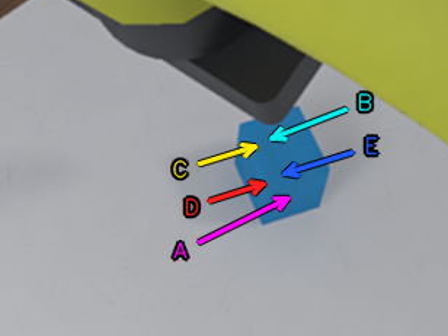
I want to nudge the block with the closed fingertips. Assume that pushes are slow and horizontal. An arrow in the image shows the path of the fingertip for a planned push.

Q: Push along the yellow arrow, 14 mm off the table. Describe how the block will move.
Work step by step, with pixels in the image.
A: The push goes from [199, 163] to [254, 146].
In the image, it goes mostly right.
The center of mass is at [280, 166]. Projected to the push's height, it's at [279, 172].
The push's line passes above the center of mass.
Pushing right, above the center of mass, turns it clockwise.
Answer: It slides, and turns clockwise by about 20° (seen from above).
